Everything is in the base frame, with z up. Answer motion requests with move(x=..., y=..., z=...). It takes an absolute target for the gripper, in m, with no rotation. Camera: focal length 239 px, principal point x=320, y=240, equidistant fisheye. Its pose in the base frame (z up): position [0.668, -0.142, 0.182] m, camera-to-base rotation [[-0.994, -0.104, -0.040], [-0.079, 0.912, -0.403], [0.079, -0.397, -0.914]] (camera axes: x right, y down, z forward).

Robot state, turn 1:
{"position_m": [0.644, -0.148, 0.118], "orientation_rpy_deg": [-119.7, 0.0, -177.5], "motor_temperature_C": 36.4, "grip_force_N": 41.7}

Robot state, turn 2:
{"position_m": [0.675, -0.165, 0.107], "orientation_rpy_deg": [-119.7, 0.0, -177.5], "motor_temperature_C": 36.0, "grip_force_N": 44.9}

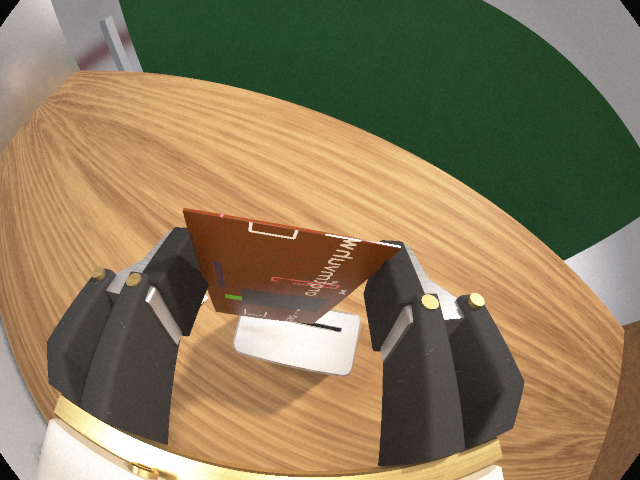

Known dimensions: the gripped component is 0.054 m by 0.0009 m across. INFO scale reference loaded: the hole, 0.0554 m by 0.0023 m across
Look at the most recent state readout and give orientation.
[-119.7, 0.0, -177.5]
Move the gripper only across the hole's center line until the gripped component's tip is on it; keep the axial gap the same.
move(x=0.659, y=-0.166, z=0.107)
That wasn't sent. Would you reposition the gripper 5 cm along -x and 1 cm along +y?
move(x=0.625, y=-0.155, z=0.107)
